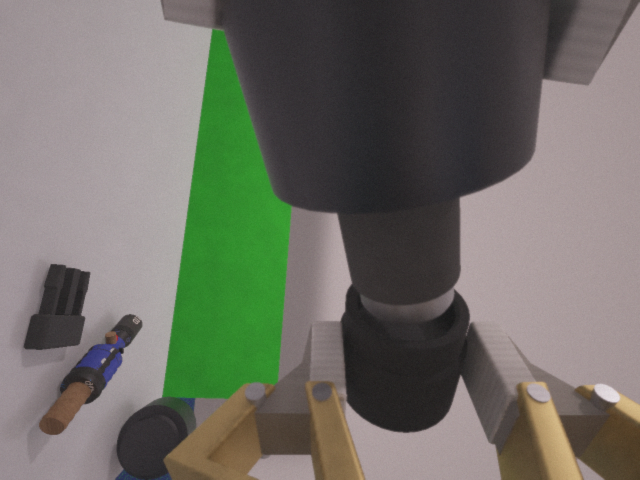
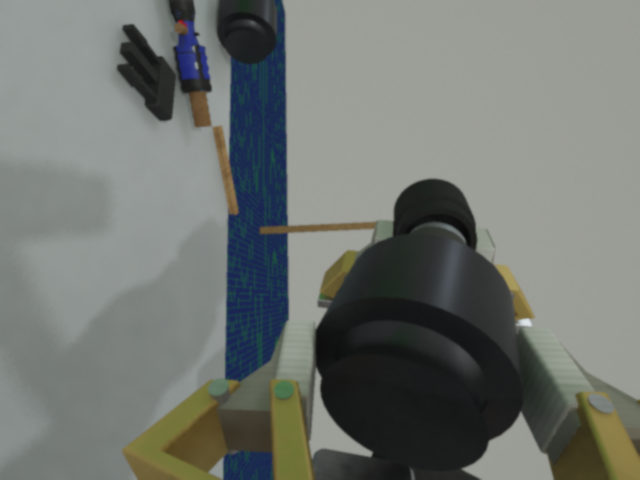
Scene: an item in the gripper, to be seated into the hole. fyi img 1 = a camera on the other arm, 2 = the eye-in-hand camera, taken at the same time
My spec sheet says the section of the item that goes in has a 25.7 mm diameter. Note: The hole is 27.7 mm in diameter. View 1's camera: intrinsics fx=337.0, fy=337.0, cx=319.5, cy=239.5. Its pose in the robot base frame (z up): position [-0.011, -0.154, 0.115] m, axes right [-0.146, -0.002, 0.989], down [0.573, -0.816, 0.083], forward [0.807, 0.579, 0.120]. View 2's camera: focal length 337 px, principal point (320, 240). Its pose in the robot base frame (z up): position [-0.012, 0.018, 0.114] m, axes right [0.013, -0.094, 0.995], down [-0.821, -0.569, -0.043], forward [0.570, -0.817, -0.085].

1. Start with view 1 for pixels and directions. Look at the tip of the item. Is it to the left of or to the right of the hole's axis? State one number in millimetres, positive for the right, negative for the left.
-0.3
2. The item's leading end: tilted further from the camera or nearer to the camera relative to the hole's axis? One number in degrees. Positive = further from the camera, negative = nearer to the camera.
4
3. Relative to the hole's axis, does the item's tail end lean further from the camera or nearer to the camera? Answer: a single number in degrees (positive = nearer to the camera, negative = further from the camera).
4
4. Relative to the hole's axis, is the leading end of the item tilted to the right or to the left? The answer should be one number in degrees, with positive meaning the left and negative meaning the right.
-11
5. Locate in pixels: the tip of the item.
(405, 293)
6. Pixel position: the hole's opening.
(405, 302)
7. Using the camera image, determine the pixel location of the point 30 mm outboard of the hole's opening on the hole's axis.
(419, 207)
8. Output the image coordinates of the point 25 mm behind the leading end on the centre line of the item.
(397, 216)
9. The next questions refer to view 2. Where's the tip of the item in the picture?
(435, 246)
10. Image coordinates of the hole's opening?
(435, 243)
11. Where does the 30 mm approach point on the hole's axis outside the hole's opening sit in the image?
(443, 283)
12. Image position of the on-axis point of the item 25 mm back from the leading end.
(428, 278)
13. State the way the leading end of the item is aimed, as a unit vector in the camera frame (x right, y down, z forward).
[0.39, -0.48, 0.79]
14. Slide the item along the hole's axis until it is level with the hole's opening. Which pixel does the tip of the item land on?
(435, 243)
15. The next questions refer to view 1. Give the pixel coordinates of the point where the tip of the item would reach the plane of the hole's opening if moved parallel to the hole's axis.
(404, 302)
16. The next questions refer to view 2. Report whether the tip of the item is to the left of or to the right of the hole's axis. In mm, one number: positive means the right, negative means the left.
-0.3
